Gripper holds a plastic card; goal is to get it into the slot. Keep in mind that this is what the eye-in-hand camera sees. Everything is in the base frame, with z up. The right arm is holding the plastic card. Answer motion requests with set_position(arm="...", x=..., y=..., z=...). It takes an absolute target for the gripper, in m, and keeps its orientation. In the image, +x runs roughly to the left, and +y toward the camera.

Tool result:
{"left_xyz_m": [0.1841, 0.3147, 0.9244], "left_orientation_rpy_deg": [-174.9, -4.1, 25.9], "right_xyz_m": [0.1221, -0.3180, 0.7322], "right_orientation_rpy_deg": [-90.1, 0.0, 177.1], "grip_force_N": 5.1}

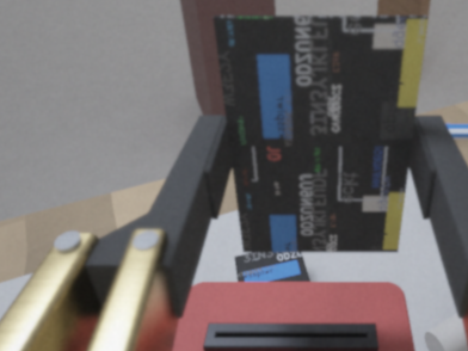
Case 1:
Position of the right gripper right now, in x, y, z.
[0.1221, -0.3180, 0.7322]

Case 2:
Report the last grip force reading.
5.1 N
